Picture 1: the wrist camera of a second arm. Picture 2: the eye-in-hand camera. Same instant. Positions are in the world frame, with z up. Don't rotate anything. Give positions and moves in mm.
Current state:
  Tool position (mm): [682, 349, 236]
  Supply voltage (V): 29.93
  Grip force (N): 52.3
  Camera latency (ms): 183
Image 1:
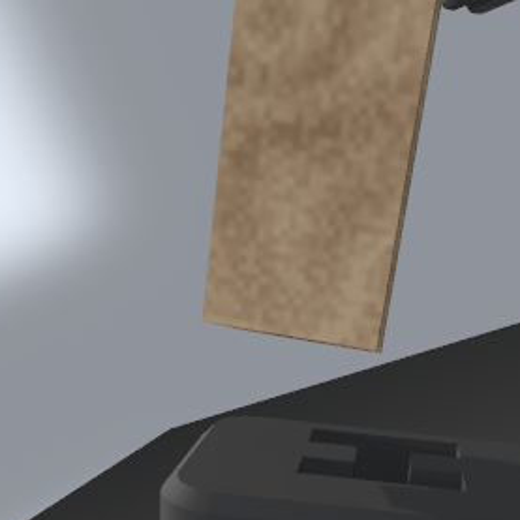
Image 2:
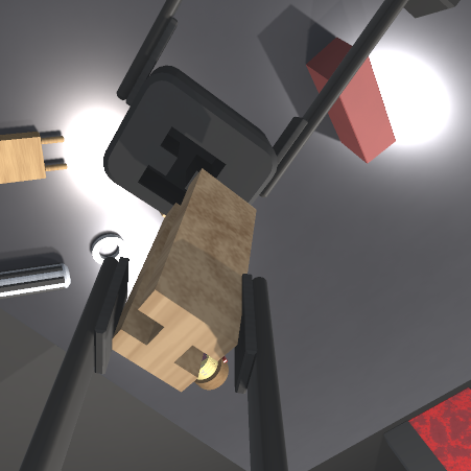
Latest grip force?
52.3 N
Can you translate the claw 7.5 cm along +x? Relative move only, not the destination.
[75, 0, 0]
